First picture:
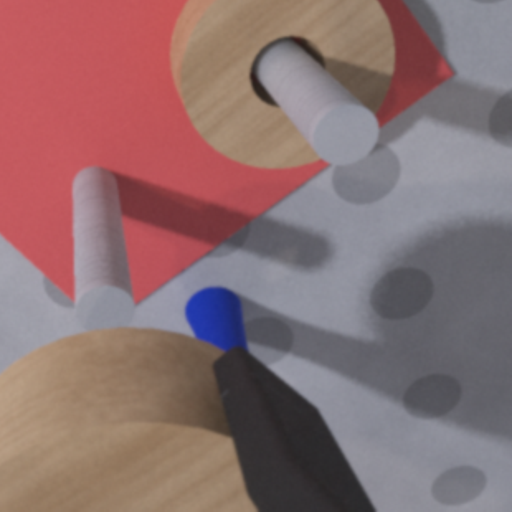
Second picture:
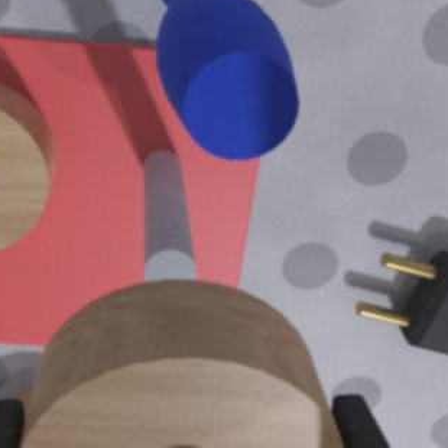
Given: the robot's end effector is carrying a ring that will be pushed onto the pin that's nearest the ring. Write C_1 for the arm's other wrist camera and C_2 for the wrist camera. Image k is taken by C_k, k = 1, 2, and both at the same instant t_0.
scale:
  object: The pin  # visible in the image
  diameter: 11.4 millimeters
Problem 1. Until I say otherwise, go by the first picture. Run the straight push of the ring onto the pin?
Yes. It's lined up and straight, so push it straight on.
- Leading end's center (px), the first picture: (123, 455)
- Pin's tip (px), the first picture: (105, 310)
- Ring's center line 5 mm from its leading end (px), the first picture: (125, 485)
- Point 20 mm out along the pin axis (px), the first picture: (111, 388)
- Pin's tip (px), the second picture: (170, 272)
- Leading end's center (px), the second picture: (175, 393)
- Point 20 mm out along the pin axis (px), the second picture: (175, 338)
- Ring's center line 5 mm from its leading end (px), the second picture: (176, 419)
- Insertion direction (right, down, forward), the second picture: [-0.01, -0.35, 0.94]
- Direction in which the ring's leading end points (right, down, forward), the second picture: [-0.01, -0.36, 0.93]
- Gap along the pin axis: 33.4 mm
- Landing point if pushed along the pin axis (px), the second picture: (166, 270)
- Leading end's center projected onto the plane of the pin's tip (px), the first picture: (109, 309)
